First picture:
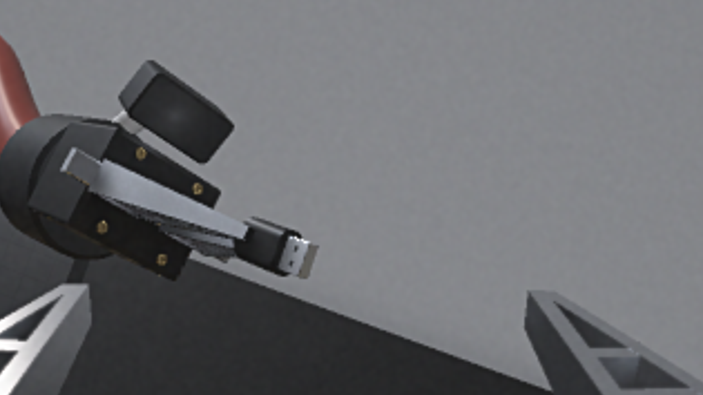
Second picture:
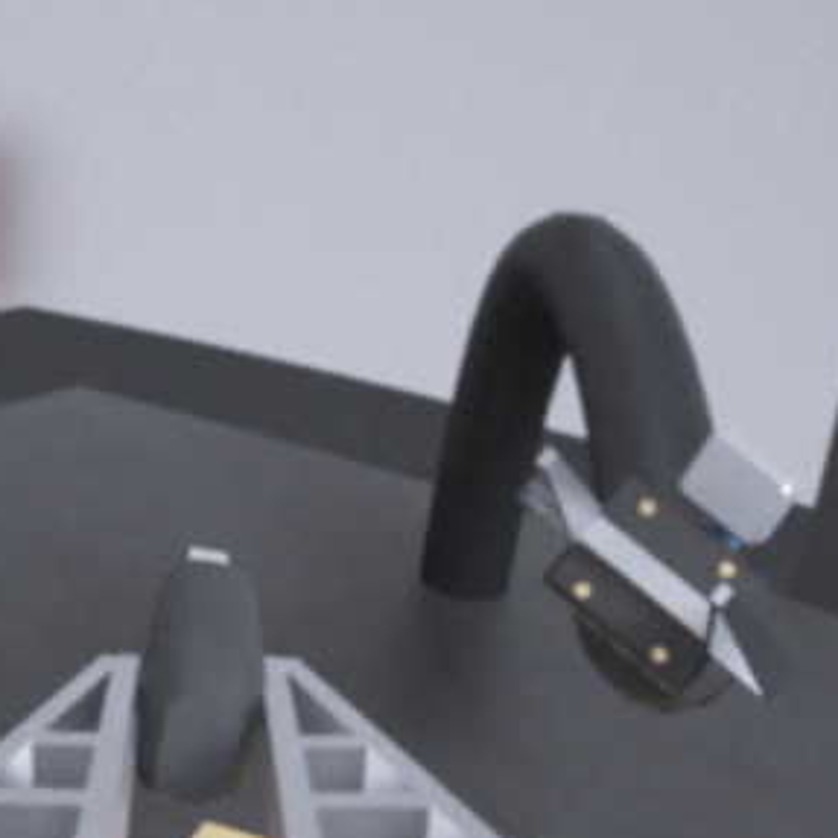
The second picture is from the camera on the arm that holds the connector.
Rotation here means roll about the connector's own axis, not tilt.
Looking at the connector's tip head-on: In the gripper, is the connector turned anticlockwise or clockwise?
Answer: Anticlockwise

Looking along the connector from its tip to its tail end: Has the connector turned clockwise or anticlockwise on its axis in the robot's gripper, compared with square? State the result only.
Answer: Anticlockwise

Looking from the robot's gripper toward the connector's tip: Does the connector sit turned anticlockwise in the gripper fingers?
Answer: No
